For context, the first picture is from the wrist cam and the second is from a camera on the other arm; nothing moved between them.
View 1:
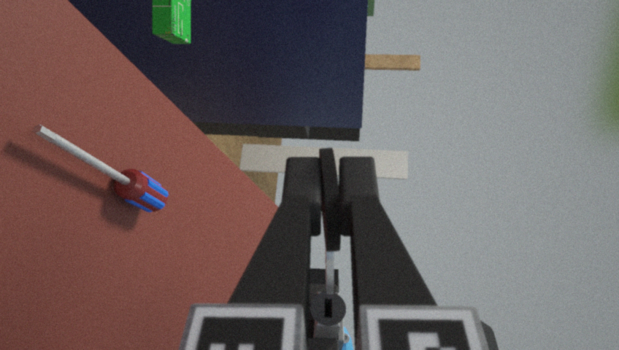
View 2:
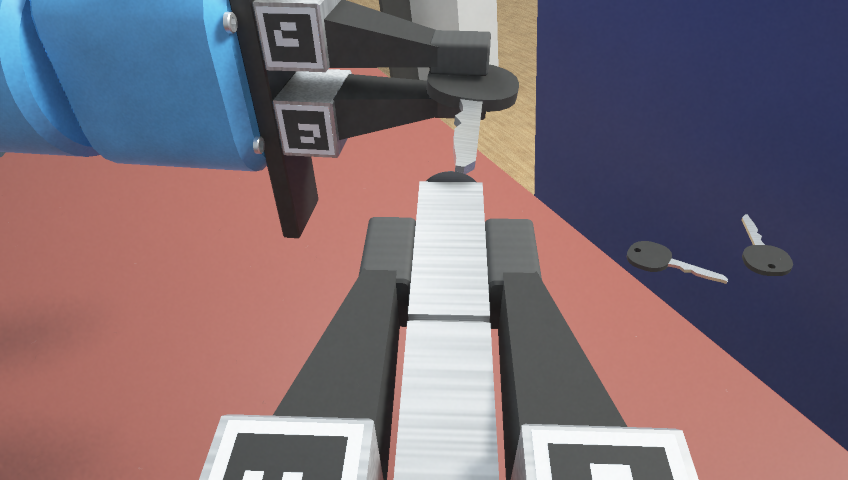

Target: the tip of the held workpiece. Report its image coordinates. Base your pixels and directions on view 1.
[329, 291]
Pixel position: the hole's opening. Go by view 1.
[328, 308]
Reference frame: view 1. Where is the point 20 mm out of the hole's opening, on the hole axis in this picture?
[331, 280]
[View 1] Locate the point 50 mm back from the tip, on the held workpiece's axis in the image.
[328, 180]
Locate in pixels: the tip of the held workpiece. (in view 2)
[459, 170]
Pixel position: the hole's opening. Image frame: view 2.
[450, 197]
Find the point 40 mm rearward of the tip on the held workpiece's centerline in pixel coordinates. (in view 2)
[471, 90]
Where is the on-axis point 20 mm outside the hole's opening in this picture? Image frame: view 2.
[451, 140]
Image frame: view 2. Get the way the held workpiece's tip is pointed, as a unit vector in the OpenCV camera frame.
[-0.13, 0.62, -0.77]
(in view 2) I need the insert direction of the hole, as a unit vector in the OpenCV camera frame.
[-0.05, 0.68, -0.73]
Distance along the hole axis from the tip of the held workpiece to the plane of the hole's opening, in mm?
8.7 mm
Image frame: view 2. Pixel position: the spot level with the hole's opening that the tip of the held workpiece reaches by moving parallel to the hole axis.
[459, 196]
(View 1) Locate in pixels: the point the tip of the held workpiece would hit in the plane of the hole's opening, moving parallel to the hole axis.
[328, 303]
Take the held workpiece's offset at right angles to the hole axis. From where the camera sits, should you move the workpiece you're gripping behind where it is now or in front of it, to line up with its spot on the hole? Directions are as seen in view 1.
In front
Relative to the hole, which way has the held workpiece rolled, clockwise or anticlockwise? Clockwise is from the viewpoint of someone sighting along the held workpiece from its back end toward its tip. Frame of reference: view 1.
Anticlockwise
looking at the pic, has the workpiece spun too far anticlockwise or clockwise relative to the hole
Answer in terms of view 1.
anticlockwise
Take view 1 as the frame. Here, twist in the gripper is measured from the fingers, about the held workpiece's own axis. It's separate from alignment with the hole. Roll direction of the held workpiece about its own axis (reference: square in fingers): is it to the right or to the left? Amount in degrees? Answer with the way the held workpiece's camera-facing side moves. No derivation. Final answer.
Right, 5°
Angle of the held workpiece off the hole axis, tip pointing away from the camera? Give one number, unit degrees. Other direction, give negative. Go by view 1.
-4
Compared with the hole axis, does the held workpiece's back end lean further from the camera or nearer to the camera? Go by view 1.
Further
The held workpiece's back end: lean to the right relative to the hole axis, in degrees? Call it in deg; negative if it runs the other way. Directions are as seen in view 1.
-4
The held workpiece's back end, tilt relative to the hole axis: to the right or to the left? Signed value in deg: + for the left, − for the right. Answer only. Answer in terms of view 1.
4
